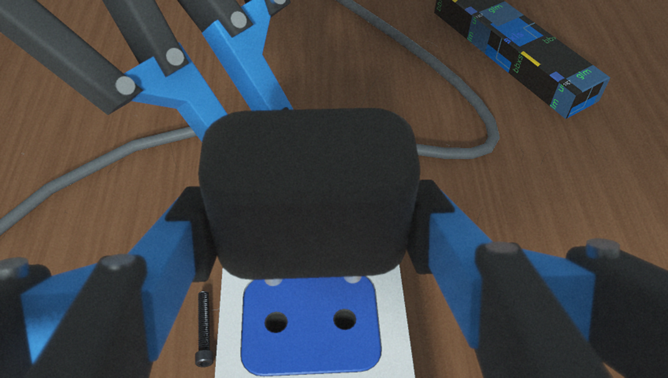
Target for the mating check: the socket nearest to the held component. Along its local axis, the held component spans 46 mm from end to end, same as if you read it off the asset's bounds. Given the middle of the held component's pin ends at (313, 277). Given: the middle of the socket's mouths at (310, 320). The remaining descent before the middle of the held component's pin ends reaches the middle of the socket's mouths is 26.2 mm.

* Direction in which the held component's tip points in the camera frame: [-0.01, 0.63, 0.77]
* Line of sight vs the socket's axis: 26.2°
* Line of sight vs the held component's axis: 30.8°
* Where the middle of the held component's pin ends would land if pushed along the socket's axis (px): (314, 326)
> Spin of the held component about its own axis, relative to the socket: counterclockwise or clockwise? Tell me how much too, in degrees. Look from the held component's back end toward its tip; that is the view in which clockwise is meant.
Clockwise, 0.3°
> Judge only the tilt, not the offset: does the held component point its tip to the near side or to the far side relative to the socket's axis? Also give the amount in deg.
Near side, 0.7°
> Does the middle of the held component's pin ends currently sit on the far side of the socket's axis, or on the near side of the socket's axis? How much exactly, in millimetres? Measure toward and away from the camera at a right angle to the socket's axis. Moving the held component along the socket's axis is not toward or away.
Near side, 1.6 mm
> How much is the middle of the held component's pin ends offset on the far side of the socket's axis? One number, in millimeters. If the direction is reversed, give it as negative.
-1.6
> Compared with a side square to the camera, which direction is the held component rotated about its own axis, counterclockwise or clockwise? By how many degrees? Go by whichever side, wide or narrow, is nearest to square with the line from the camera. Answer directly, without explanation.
0.0°
